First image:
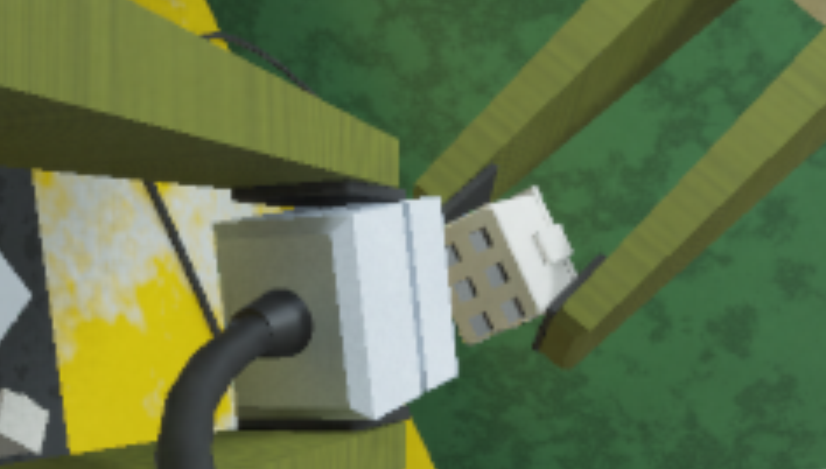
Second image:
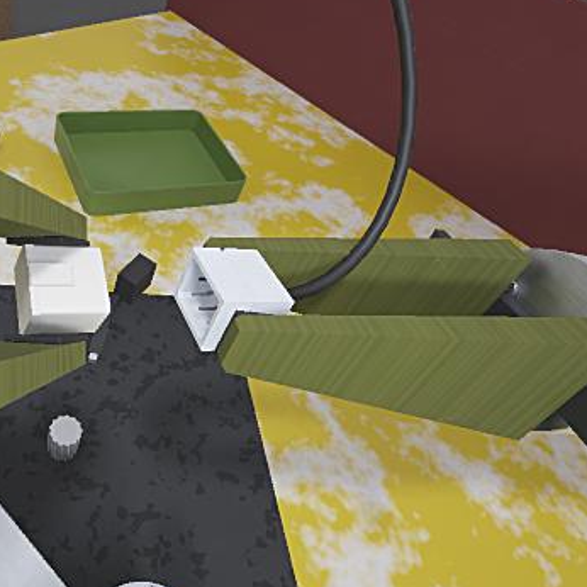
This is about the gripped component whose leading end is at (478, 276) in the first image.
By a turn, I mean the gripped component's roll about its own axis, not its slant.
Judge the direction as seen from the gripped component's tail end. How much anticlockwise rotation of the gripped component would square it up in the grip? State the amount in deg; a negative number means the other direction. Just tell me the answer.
-27
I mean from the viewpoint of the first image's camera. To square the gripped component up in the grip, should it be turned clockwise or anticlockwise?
Anticlockwise
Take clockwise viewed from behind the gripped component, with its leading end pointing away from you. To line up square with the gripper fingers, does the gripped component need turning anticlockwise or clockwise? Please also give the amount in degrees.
Clockwise, 27 degrees
